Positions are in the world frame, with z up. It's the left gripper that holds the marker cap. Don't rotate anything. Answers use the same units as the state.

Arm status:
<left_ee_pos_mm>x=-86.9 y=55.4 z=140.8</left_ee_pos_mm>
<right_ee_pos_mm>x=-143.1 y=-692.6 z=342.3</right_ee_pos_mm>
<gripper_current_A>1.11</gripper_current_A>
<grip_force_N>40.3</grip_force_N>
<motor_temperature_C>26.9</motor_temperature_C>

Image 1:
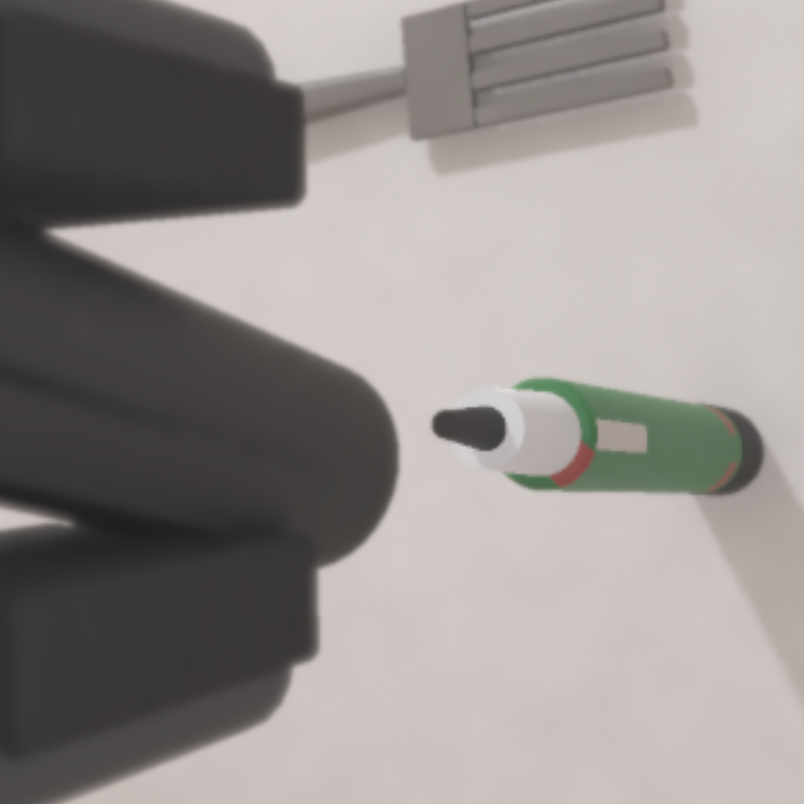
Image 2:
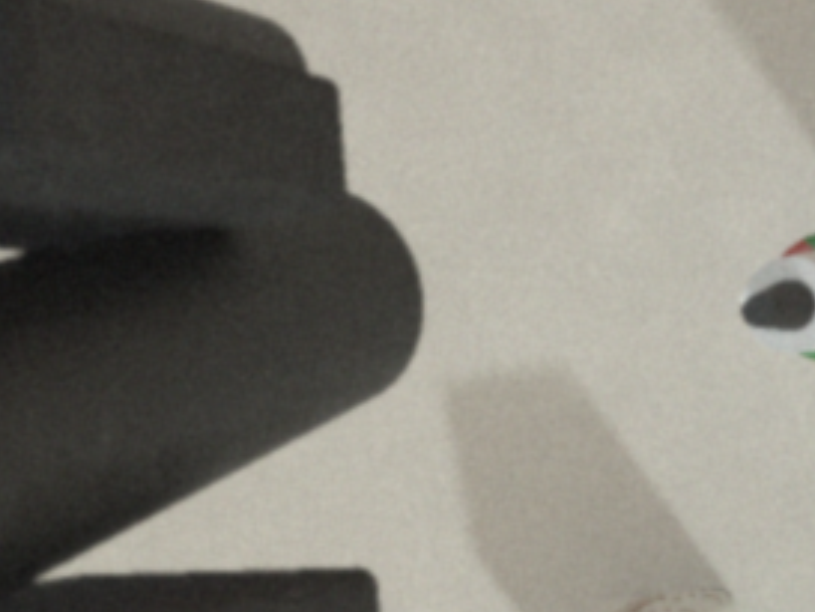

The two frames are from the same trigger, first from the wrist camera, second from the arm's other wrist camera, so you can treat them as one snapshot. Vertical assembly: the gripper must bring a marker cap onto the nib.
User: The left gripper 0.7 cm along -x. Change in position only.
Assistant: x=-7.0 y=0.0 z=0.0
